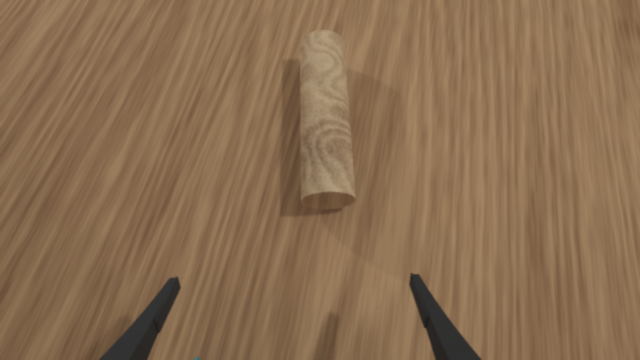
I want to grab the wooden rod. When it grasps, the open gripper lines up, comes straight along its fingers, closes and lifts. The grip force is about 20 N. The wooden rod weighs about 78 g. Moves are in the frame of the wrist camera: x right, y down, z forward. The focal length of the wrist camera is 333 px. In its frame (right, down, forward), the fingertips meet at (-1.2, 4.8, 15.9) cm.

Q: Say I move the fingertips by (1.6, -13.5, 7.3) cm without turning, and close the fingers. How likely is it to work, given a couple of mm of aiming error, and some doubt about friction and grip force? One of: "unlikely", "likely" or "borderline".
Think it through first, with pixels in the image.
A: Open fingertips: (247, 55) and (405, 54)
Their height above the table: 4.4 cm
Way in: clear.
Between the pads: nothing. They close 0.7 cm to the side of it.
Answer: unlikely
